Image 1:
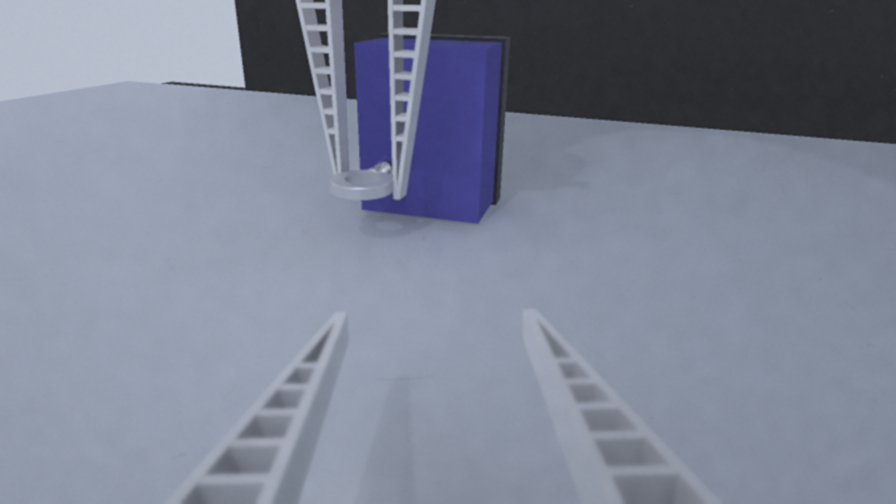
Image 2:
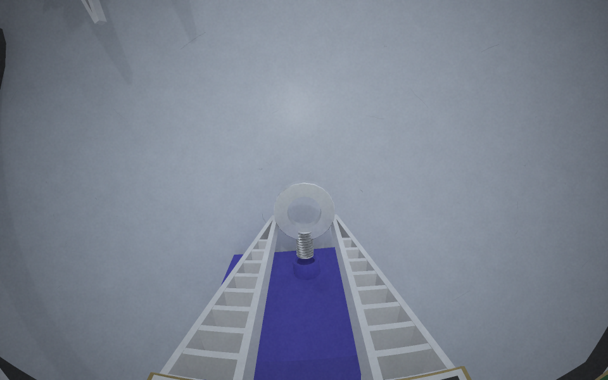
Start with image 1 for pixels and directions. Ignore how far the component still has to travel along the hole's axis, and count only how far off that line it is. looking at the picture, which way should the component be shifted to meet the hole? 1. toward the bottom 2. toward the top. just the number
1
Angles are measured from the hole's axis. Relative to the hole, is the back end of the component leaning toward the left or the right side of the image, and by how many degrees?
Toward the left side, 4 degrees
